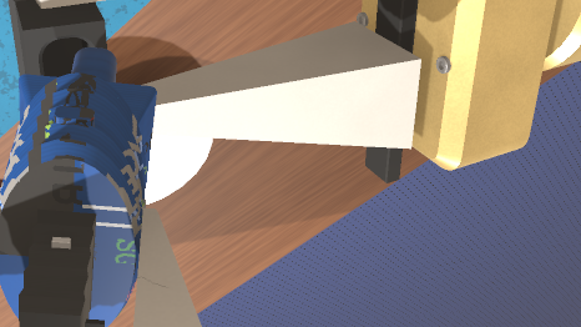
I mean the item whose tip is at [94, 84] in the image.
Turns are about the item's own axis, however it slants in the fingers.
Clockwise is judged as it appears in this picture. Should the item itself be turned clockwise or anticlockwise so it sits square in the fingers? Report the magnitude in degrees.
anticlockwise, 7°
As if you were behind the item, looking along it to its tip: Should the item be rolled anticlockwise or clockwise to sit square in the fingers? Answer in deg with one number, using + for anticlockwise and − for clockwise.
+7
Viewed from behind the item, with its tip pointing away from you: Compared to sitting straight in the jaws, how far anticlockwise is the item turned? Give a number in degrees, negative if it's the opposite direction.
-7
